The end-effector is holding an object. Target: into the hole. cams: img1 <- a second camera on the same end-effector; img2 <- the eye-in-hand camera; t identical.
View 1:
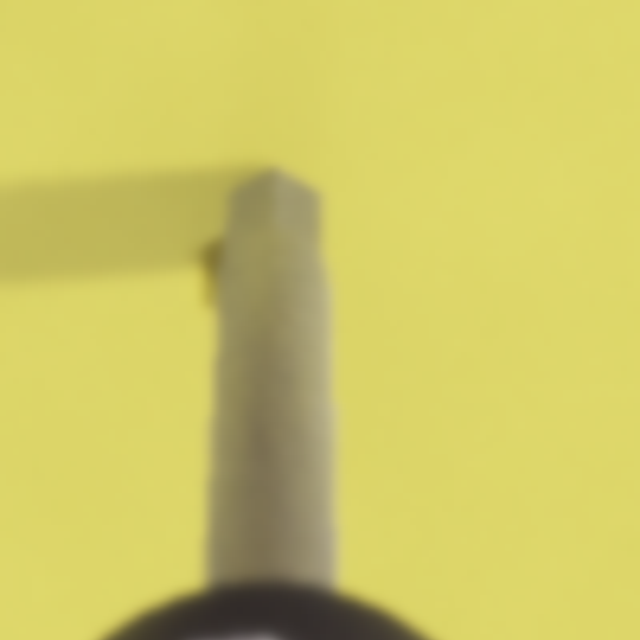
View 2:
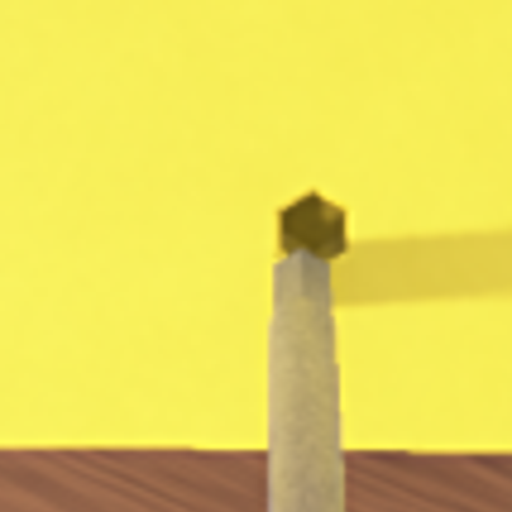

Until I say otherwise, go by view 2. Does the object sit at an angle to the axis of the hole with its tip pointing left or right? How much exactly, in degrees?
1° left
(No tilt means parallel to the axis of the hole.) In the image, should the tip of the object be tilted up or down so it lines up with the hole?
down
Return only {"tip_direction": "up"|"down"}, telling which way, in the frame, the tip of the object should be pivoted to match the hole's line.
{"tip_direction": "down"}
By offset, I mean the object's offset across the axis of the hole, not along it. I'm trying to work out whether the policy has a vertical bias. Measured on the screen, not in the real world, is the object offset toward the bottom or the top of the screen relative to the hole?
Bottom
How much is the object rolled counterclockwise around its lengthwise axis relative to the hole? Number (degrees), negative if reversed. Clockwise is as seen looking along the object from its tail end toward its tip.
0
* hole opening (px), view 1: [254, 280]
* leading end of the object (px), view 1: [274, 217]
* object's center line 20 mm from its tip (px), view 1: [272, 360]
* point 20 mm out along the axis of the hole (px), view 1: [260, 480]
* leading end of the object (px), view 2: [301, 279]
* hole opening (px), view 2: [313, 232]
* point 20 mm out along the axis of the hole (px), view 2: [311, 301]
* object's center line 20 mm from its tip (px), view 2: [303, 385]
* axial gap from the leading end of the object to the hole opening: 0 mm
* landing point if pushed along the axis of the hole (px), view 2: [301, 277]
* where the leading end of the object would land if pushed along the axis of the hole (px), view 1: [274, 213]
